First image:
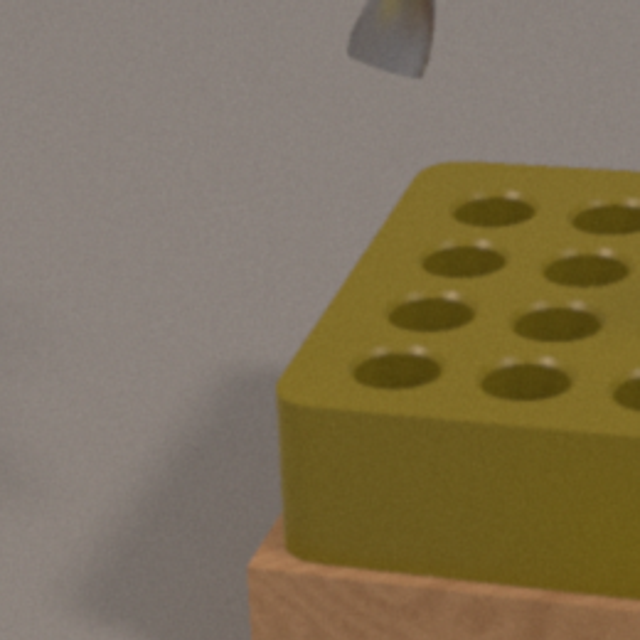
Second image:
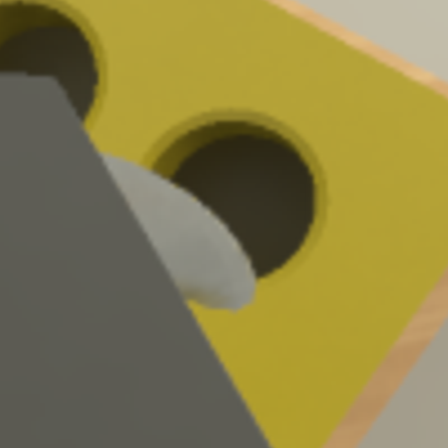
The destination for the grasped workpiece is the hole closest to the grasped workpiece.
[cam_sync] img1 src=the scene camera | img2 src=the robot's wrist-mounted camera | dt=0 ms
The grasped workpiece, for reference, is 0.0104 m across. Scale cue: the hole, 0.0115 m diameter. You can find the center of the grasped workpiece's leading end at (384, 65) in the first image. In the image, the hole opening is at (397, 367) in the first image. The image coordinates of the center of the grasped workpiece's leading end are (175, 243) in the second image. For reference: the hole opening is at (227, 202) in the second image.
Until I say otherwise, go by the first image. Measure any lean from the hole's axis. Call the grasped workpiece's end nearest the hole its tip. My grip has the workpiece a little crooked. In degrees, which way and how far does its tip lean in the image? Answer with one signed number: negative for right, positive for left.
18°

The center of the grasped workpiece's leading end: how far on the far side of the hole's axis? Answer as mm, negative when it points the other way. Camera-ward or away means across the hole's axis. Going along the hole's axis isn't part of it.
3.3
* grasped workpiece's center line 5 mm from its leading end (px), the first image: (395, 28)
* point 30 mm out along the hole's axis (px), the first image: (390, 156)
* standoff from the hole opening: 41.0 mm
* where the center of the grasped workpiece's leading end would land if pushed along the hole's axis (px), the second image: (218, 249)
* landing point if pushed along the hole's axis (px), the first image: (394, 356)
